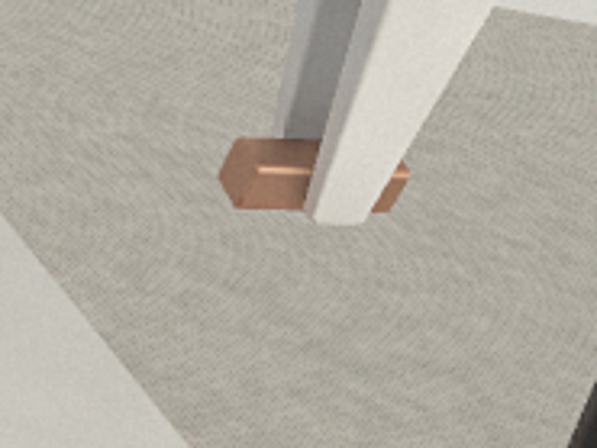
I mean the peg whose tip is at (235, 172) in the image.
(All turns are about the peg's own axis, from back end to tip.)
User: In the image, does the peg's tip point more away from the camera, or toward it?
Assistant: toward
